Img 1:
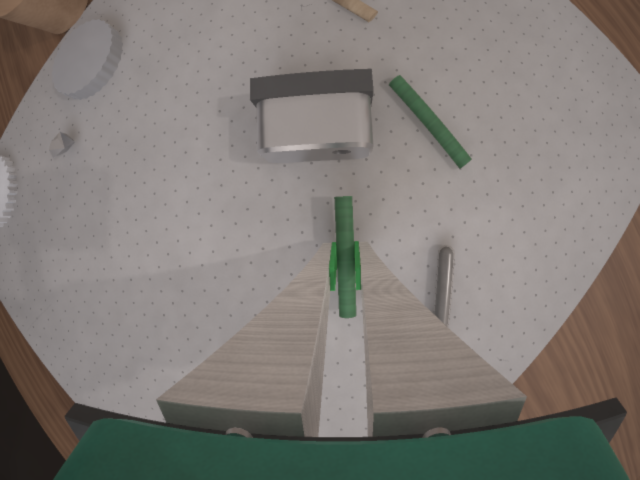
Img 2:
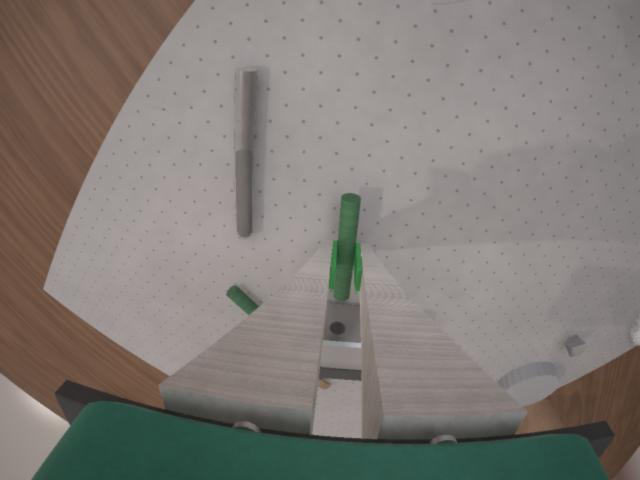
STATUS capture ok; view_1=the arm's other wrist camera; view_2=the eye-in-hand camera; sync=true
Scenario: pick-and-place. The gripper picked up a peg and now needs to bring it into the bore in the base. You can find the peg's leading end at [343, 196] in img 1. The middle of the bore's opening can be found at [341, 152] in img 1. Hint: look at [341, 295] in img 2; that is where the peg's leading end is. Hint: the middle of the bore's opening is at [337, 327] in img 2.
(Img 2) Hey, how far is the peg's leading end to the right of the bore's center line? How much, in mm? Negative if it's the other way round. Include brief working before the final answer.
Tip at [341, 295], bore at [337, 327]
Gap along the axis ≈ 19.9 mm
Pushed straight in, it lands at [338, 319]
Its miss has a component of 0.0 px right
Scale that way ≈ 1.82 px/mm
Offset = 0.0 / 1.82 = 0.0 mm
Answer: 0.0

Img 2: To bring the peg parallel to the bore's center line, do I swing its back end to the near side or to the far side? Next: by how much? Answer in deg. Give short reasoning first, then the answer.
Tip at [341, 295]
50 mm back along its center line: [349, 211]
If it were straight, that would be at [349, 215]
The difference has a component of 3.6 px to the far side
At about 1.29 px/mm, that's 3.6 / 1.29 = 2.8 mm
Its back end leans asin(2.8 / 50) = 3° that way, so its tip points to the near side
Answer: near side, 3°

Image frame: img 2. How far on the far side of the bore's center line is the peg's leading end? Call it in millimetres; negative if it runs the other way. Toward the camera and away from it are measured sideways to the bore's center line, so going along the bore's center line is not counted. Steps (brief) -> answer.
Img 2: tip at [341, 295], bore at [337, 327]
Img 1: tip at [343, 196], bore at [341, 152]
Let g be the gap along the axis, d the offset away from img 2's camera, and s the offset to the right in img 2
s ≈ 0.0 mm
In img 2 it looks 16.9 mm out along the axis: 0.61 g + 0.79 d = 16.9
In img 1 it looks 20.7 mm out along the axis: 0.98 g + 0.22 d = 20.7
Solving: g = 19.7 mm, d = 6.1 mm
Answer: 6.1
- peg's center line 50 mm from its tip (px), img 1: [347, 301]
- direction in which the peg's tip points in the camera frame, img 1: [-0.05, -1.00, -0.08]
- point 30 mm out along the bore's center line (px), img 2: [341, 290]
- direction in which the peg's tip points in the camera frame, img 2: [-0.03, 0.82, 0.58]
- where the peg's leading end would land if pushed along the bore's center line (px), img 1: [341, 154]
